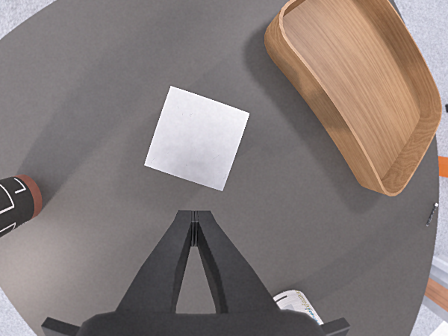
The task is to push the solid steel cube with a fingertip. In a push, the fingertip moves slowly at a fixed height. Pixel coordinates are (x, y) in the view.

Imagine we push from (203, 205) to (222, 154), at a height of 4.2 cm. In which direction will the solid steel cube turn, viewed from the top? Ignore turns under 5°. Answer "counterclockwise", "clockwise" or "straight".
counterclockwise
